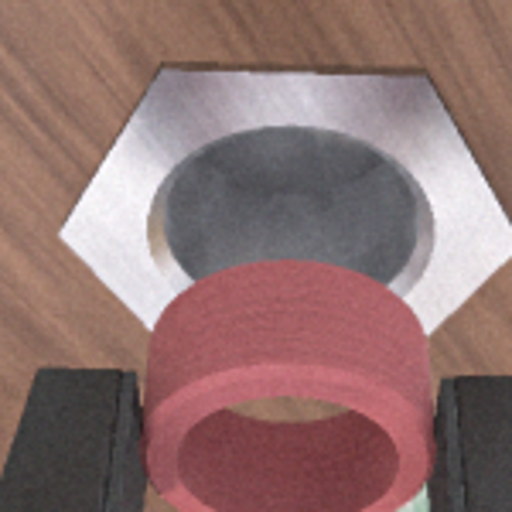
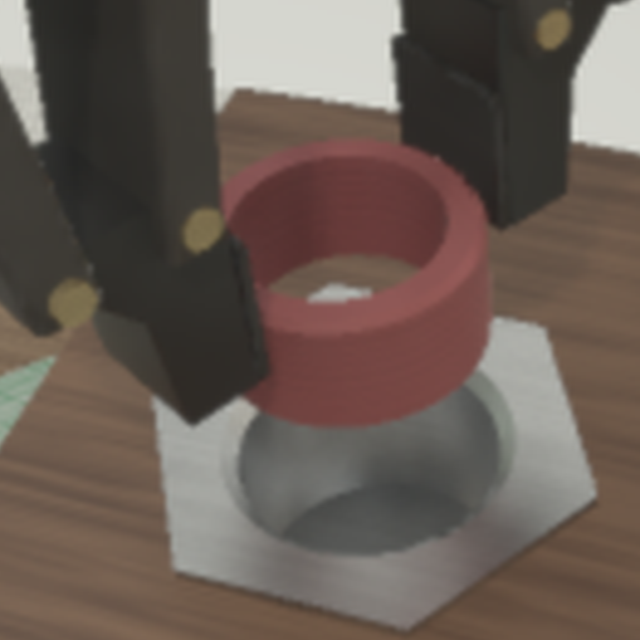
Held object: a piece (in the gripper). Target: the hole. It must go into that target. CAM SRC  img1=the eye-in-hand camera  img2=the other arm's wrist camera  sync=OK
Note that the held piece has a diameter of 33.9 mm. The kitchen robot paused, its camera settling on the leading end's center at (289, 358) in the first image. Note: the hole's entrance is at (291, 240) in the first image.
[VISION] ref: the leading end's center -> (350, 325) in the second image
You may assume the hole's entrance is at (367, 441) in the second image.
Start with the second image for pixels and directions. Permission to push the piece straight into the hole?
Yes. It's lined up and straight, so guide it straight in.
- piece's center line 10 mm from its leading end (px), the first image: (288, 424)
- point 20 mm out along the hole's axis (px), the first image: (289, 354)
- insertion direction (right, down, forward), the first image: [0.00, -0.78, 0.62]
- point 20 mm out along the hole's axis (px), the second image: (351, 330)
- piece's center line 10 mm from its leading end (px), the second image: (342, 263)
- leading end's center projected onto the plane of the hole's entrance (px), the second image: (366, 441)
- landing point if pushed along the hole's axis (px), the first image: (291, 239)
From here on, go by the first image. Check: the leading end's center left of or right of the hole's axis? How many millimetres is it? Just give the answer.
0.0 mm
